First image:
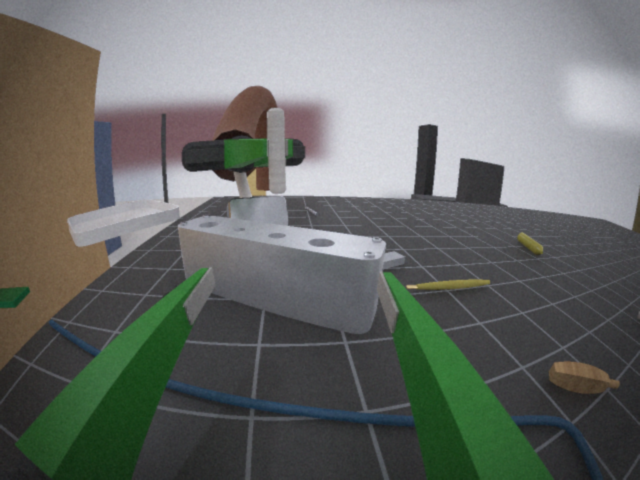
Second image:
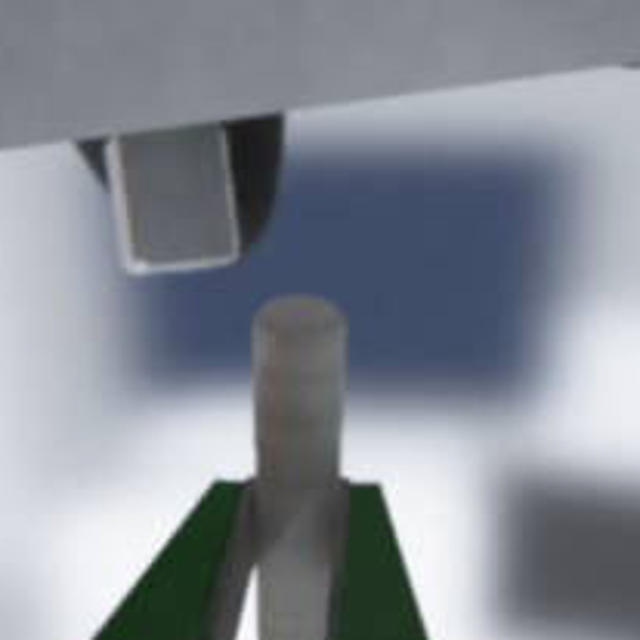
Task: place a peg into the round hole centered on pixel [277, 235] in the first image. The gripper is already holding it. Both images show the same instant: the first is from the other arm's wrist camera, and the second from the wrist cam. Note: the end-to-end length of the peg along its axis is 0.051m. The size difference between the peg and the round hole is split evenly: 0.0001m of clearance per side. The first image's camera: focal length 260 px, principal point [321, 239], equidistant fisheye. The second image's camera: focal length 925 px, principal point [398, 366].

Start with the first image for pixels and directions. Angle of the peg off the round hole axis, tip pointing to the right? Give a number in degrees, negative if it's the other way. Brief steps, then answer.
Tip at [278, 193]
50 mm back along its center line: [275, 110]
If it were straight, that would be at [279, 109]
The difference has a component of 4.3 px to the left
At about 1.72 px/mm, that's 4.3 / 1.72 = 2.5 mm
Its back end leans asin(2.5 / 50) = 3° that way, so its tip points to the right
Final answer: +3
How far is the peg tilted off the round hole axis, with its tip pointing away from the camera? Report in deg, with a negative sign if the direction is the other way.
-1
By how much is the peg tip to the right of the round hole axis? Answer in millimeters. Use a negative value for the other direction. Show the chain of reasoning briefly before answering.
Tip at [278, 193], round hole at [277, 235]
Gap along the axis ≈ 22.0 mm
Pushed straight in, it lands at [278, 228]
Its miss has a component of 1.6 px to the right
Scale that way ≈ 1.68 px/mm
Offset = 1.6 / 1.68 = 1.0 mm
Final answer: +1.0
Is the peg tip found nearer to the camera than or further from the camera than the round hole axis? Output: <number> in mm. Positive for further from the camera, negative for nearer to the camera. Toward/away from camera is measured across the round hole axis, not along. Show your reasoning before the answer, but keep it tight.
Tip at [278, 193], round hole at [277, 235]
Gap along the axis ≈ 22.0 mm
Pushed straight in, it lands at [278, 228]
Its miss has a component of 6.7 px further from the camera
Scale that way ≈ 0.5 px/mm
Offset = 6.7 / 0.5 = 13.4 mm
Final answer: +13.4
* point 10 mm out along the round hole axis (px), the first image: [276, 218]
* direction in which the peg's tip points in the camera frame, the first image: [0.02, 0.95, 0.31]
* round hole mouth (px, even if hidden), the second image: [260, 77]
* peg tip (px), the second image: [300, 305]
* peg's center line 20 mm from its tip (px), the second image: [298, 469]
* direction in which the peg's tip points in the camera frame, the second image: [0.05, -0.92, -0.38]
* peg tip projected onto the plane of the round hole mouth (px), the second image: [292, 93]
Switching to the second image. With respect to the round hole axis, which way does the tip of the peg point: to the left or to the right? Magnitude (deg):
3° right
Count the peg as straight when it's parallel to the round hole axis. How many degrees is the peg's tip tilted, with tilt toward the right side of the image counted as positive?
3°
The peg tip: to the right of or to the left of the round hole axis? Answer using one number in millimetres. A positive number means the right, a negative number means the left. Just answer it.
+3.2
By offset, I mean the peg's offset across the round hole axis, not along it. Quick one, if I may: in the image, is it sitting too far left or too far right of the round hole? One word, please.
right
